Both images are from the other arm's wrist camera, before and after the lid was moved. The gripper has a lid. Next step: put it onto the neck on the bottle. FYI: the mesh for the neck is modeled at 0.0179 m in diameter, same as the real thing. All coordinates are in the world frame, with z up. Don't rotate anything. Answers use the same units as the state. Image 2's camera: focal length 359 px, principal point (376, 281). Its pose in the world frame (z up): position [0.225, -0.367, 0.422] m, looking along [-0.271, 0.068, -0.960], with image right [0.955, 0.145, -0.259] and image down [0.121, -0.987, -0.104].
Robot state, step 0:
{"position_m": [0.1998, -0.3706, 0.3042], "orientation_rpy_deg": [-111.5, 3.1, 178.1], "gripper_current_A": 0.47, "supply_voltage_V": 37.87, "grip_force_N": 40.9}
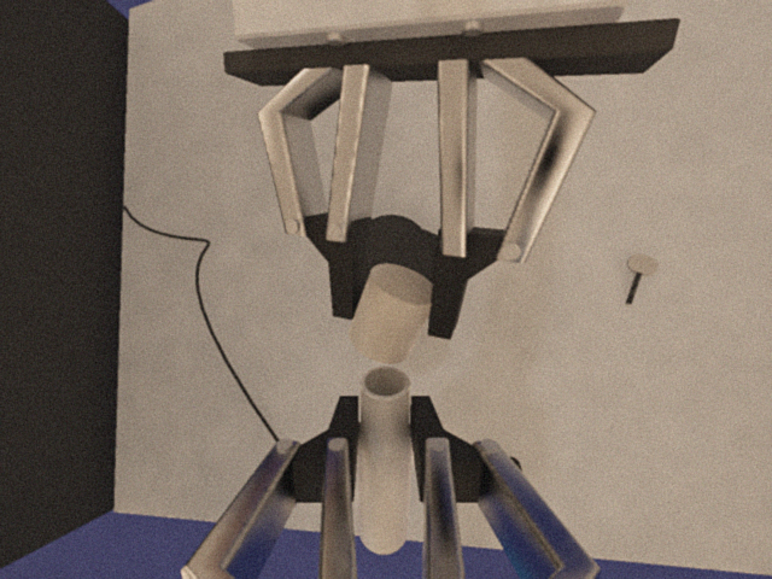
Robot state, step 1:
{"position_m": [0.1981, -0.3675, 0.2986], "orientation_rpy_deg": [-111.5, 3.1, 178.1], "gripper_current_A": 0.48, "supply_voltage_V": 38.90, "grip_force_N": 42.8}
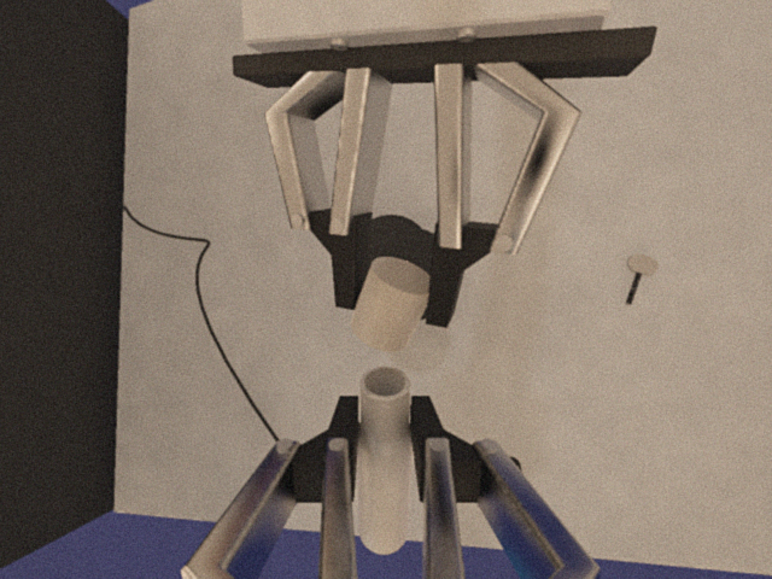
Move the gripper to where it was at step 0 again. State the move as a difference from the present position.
[0.0017, -0.0031, 0.0056]

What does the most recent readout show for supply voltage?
38.90 V

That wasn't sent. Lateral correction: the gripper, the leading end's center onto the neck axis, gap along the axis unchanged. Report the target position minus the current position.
[0.0047, -0.0044, 0.0079]

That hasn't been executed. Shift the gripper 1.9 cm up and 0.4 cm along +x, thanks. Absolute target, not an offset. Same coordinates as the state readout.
[0.2021, -0.3675, 0.3176]
